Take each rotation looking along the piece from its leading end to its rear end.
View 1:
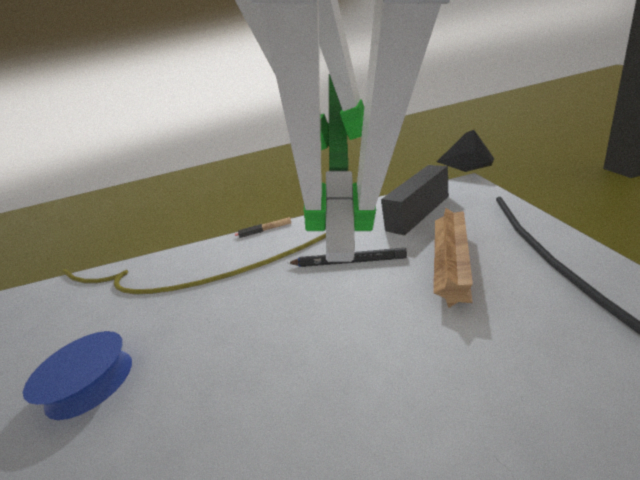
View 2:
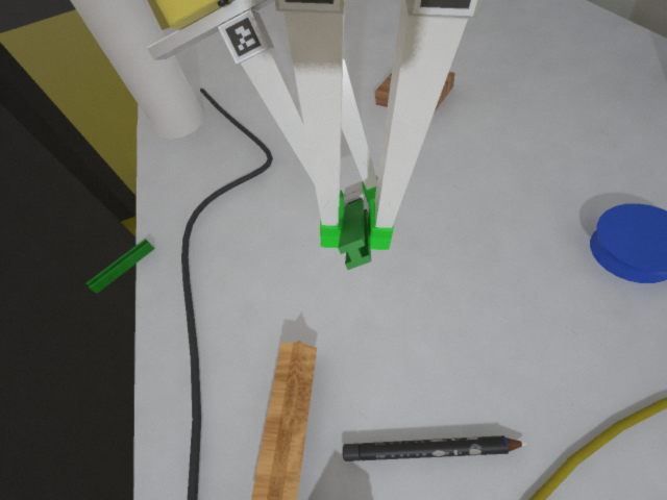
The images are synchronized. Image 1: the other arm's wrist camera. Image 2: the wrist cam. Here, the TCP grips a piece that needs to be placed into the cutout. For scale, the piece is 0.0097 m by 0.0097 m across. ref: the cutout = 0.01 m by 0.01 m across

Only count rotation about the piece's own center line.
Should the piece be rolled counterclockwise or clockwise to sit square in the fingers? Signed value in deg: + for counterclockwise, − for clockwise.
25
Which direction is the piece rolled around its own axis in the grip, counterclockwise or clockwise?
Clockwise
